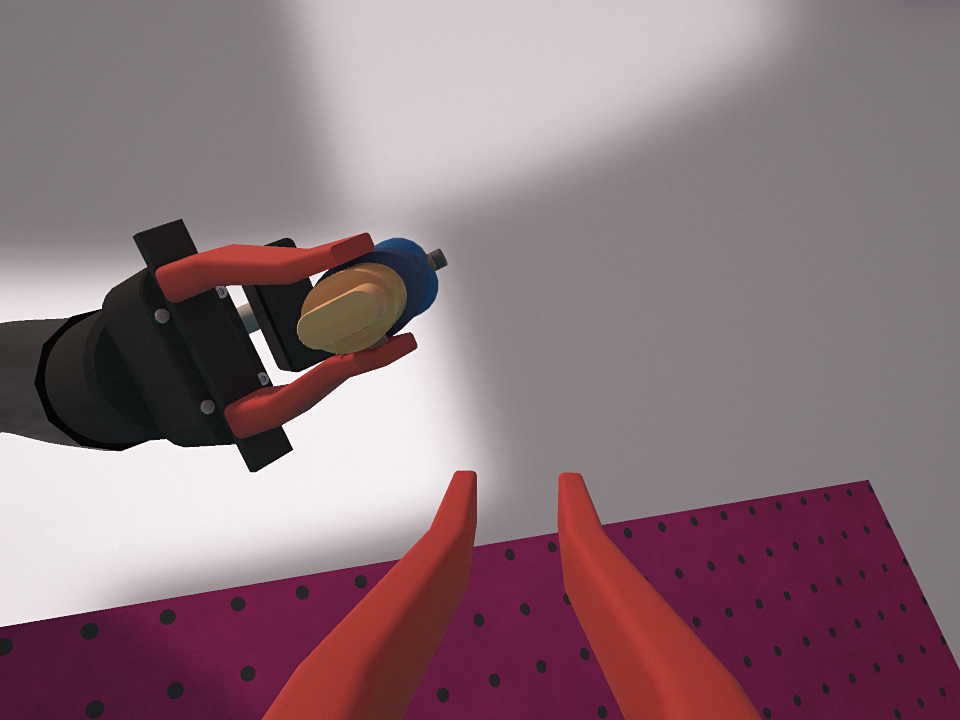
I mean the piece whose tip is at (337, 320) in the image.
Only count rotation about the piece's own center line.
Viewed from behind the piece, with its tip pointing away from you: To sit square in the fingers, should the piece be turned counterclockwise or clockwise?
Counterclockwise
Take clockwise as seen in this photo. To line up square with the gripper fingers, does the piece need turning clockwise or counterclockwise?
Clockwise
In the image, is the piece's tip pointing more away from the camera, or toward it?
Toward
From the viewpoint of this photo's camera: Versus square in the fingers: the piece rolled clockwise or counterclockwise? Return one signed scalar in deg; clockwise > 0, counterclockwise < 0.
-4
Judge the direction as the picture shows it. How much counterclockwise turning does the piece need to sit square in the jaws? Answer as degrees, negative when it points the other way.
-4
